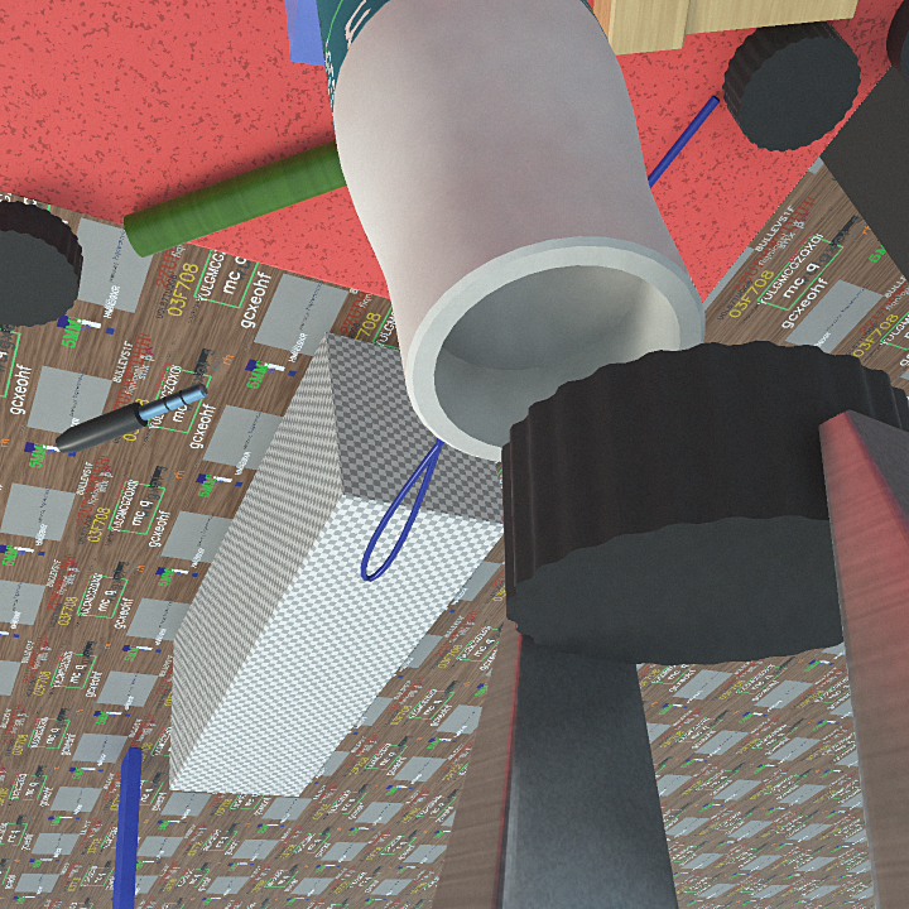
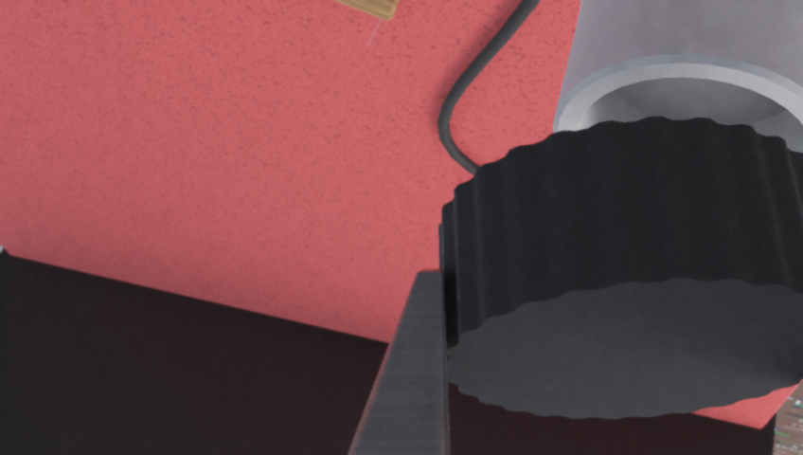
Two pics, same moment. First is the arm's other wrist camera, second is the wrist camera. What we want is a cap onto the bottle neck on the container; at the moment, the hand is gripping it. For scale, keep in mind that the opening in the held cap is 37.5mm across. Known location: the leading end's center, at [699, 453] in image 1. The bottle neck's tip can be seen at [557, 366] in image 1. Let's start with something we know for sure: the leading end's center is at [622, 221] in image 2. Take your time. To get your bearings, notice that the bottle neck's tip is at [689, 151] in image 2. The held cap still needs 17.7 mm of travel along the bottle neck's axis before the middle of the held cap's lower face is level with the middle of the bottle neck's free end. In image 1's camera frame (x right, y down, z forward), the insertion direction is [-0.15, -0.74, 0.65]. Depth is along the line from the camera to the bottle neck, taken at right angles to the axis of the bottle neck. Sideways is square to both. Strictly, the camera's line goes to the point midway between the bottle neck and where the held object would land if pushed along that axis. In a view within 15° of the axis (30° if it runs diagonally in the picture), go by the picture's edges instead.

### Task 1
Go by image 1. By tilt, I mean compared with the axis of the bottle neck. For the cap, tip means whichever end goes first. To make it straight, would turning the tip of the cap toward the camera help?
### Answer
No

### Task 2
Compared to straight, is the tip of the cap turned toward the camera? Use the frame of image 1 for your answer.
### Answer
Yes

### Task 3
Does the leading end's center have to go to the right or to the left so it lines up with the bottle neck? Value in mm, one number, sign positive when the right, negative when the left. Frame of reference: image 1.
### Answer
-11

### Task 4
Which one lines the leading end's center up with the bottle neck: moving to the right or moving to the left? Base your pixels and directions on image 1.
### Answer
left

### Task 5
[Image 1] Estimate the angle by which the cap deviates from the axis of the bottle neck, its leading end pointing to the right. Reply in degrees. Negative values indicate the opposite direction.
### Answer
13

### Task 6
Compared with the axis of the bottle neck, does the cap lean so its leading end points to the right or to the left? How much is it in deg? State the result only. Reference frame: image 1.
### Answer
right, 13 degrees
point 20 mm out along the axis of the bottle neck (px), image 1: [599, 496]
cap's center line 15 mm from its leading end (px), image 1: [716, 586]
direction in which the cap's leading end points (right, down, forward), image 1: [0.00, -0.88, 0.47]
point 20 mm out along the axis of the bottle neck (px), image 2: [668, 286]
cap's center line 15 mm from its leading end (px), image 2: [638, 345]
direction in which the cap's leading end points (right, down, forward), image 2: [0.00, -0.88, 0.47]
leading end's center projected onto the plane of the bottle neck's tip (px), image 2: [645, 99]
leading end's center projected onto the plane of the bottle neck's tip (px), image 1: [652, 341]

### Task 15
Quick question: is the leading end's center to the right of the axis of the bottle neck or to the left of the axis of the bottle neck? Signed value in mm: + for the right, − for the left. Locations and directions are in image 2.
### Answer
-6

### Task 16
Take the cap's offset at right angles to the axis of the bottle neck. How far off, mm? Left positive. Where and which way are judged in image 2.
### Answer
6 mm

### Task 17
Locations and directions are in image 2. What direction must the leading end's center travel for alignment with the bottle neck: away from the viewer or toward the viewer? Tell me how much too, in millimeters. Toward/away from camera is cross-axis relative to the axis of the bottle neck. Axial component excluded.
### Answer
away, 9 mm

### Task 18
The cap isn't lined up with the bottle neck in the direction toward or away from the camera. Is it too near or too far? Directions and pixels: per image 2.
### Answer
Too near
